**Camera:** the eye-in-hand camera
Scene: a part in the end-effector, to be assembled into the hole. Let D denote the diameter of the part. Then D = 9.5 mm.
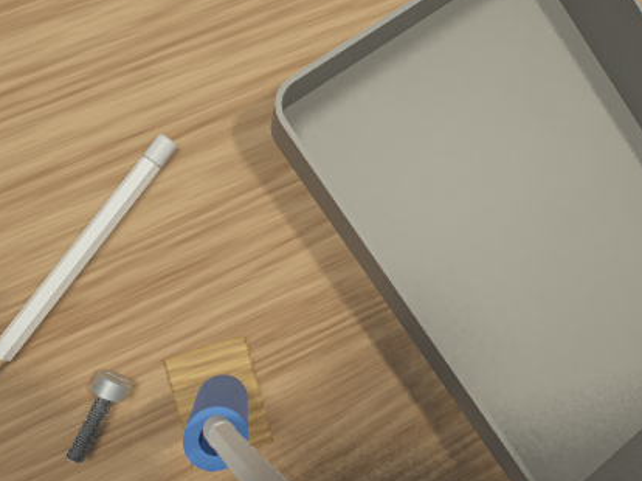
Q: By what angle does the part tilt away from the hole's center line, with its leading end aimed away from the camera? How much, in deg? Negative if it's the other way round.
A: +6
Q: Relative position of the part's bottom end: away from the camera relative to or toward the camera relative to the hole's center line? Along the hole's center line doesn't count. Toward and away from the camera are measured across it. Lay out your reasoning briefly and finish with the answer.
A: Leading end at [215, 428], hole at [215, 439]
Gap along the axis ≈ 1.1 mm
Pushed straight in, it lands at [216, 427]
Its miss has a component of 11.9 px toward the camera
Scale that way ≈ 2.85 px/mm
Offset = 11.9 / 2.85 = 4.2 mm
=> toward
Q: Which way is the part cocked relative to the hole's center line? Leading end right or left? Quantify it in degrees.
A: left, 13°
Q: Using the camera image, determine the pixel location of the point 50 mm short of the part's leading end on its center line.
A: [249, 465]
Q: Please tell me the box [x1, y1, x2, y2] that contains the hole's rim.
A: [198, 422, 232, 455]
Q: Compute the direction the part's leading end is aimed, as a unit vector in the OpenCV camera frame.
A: [-0.41, 0.12, 0.90]
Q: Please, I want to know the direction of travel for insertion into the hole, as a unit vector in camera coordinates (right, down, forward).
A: [-0.19, 0.05, 0.98]
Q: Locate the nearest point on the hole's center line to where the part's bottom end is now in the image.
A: [215, 440]
